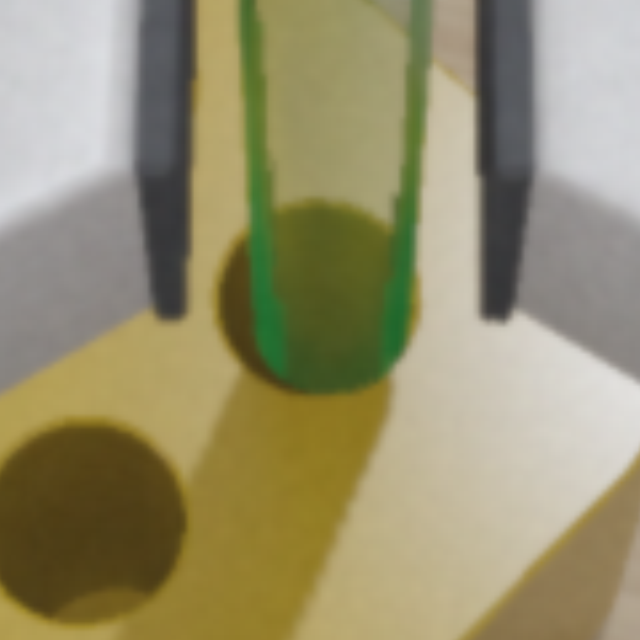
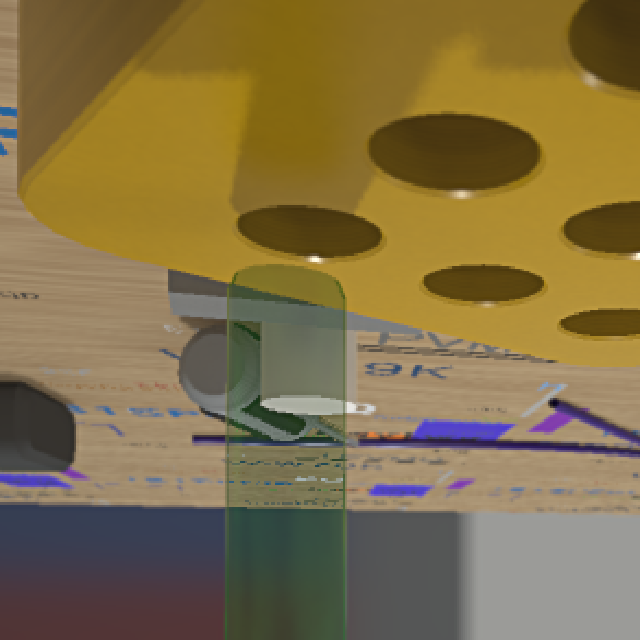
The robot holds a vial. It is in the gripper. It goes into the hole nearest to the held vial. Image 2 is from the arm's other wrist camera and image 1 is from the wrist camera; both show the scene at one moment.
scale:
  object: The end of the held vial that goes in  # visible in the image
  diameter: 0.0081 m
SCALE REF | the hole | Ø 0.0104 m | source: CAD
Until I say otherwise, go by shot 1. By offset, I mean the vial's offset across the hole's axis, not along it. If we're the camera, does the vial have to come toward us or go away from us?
away from us
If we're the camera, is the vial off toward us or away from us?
toward us
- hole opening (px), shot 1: (317, 297)
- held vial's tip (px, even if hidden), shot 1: (332, 325)
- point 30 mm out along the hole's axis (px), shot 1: (316, 68)
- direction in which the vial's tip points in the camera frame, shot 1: [-0.01, 0.48, 0.88]
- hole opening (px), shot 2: (310, 236)
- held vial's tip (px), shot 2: (287, 282)
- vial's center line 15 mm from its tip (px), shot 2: (286, 496)
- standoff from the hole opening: 4.4 mm
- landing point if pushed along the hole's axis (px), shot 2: (288, 219)
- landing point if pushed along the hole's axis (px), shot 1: (332, 353)
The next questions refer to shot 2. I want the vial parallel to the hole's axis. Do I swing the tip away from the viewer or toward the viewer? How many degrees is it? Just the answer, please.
0°
